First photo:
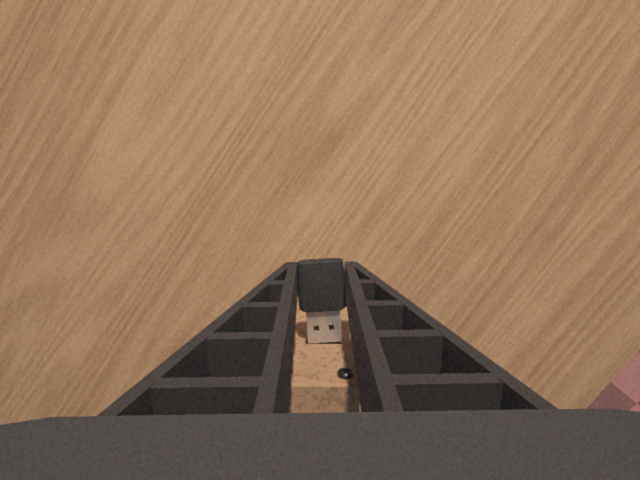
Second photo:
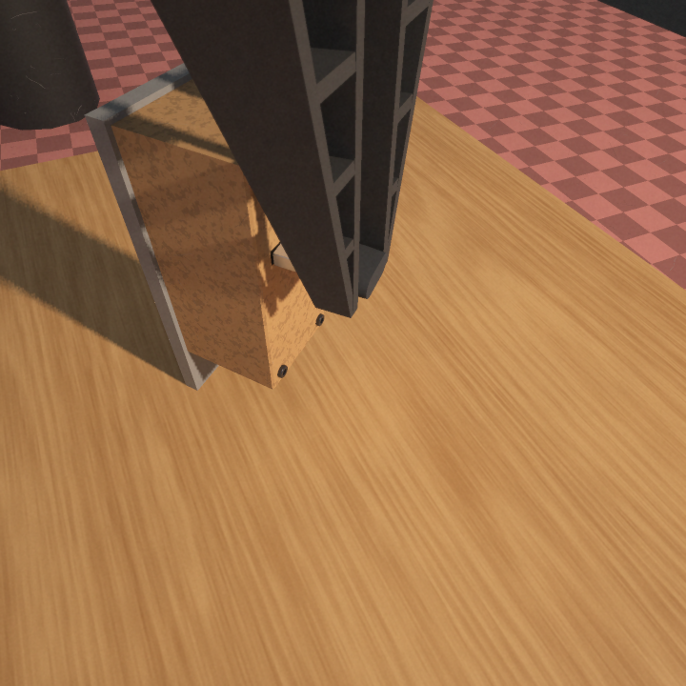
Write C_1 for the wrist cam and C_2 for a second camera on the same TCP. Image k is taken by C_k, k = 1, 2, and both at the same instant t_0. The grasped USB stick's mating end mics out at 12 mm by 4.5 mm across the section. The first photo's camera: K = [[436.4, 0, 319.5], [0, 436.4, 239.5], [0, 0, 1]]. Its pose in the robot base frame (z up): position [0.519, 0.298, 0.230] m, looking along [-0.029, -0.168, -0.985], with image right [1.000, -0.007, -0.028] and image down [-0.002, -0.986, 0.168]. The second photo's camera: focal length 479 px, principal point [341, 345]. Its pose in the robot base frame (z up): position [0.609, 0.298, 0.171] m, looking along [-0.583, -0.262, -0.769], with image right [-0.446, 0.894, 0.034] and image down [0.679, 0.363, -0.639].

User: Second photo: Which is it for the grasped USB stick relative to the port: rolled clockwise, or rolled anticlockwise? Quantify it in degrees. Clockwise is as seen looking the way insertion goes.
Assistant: anticlockwise, 2 degrees
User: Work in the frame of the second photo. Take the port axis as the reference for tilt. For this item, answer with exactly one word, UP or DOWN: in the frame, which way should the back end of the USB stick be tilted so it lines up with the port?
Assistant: DOWN
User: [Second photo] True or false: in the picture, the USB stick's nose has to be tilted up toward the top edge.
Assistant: True
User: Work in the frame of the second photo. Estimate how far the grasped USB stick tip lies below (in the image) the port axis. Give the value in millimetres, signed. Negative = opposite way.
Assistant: -0.1
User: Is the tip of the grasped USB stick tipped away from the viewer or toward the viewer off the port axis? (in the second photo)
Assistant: toward
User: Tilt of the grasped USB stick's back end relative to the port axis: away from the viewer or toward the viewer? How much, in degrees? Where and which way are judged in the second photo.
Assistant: away, 2 degrees
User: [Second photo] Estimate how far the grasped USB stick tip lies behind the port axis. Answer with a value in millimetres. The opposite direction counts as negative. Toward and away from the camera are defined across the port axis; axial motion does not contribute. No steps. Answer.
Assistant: -0.7
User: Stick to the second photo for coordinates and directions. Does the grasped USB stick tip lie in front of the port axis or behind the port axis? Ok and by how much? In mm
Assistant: in front, 0.7 mm
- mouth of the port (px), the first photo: [323, 341]
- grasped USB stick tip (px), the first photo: [324, 340]
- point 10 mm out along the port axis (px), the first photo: [323, 314]
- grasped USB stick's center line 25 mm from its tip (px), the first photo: [320, 272]
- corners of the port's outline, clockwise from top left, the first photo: [306, 338], [341, 338], [341, 344], [305, 343]
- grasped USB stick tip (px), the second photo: [282, 246]
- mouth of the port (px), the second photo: [282, 246]
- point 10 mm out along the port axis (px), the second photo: [312, 257]
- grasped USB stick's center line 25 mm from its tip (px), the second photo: [363, 271]
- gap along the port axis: 0.5 mm
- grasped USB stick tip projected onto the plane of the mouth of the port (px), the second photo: [281, 246]
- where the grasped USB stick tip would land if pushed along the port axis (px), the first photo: [324, 341]
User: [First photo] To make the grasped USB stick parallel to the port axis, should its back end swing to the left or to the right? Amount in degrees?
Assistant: right, 3 degrees
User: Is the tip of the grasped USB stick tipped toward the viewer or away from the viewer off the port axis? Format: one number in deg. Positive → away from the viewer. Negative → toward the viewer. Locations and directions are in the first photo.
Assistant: 0
